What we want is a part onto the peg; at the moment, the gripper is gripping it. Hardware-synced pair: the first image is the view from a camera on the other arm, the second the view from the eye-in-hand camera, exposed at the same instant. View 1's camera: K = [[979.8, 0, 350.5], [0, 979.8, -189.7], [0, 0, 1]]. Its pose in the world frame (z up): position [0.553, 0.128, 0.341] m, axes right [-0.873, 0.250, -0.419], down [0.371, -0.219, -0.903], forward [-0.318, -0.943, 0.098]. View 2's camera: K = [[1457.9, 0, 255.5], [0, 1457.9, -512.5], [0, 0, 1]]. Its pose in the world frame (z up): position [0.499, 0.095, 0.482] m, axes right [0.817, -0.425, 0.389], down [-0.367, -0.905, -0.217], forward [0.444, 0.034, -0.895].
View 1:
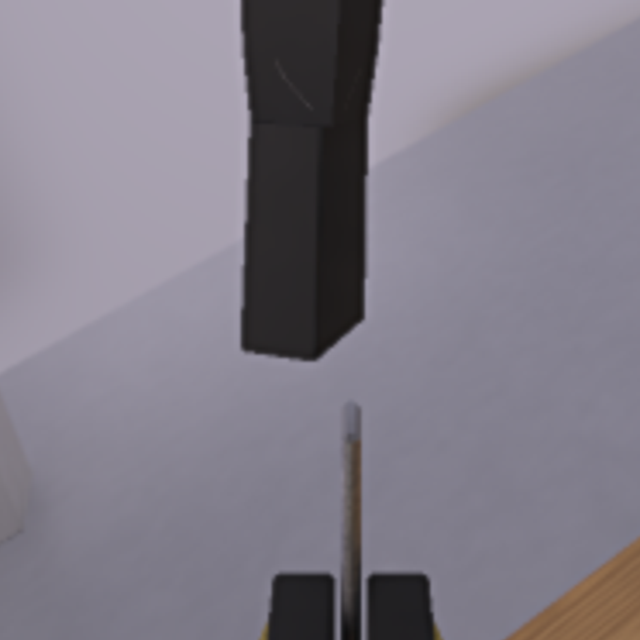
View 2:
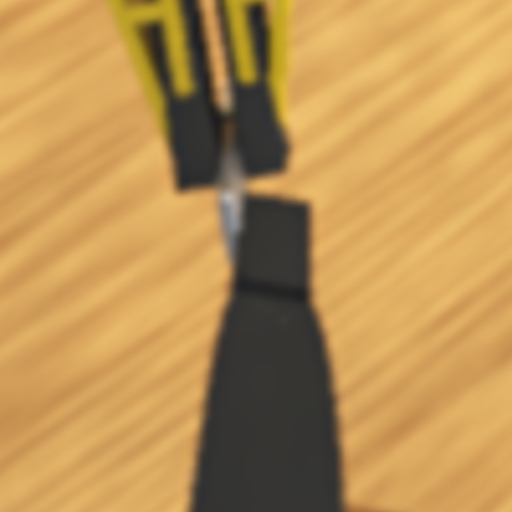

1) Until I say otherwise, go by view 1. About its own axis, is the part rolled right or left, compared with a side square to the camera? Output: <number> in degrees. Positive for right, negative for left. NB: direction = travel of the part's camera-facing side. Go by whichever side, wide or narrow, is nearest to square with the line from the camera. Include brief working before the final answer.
Across its leading end, its midline runs from [268, 330] to [343, 340]
Square to the camera, that would run from [265, 334] to [345, 335]
So it's rolled about 21° left
Answer: -21
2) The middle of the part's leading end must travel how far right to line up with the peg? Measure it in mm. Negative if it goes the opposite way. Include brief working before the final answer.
Leading end at [305, 335], peg at [350, 416]
Gap along the axis ≈ 7.6 mm
Pushed straight on, it lands at [305, 412]
Its miss has a component of 46.0 px left
Scale that way ≈ 9.47 px/mm
Offset = 46.0 / 9.47 = 4.9 mm
Answer: 4.9
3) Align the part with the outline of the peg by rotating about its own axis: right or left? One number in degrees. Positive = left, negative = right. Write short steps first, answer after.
Across its leading end, its midline runs from [268, 330] to [343, 340]
Matched to the peg, that would run from [265, 334] to [345, 336]
So it's rolled about 19° left
Answer: -19
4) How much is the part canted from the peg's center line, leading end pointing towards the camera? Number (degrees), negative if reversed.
2
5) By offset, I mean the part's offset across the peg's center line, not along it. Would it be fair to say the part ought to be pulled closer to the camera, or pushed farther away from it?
pulled
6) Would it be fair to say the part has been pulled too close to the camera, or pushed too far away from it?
pushed
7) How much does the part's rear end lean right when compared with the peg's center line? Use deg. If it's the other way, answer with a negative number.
1
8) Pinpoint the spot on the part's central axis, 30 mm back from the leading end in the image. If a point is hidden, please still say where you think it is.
[313, 48]
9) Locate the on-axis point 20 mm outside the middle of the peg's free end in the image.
[350, 215]
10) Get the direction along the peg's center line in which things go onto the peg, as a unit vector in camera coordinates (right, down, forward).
[0.00, 0.99, -0.17]
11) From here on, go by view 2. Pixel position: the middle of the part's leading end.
[268, 258]
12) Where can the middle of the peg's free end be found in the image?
[229, 230]
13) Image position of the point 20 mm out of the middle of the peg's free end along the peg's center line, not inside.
[223, 304]
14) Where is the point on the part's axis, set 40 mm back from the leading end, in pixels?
[259, 457]
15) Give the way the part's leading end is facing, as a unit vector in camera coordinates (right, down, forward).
[0.03, 0.05, 1.00]
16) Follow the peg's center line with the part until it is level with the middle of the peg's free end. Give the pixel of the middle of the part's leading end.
[268, 232]
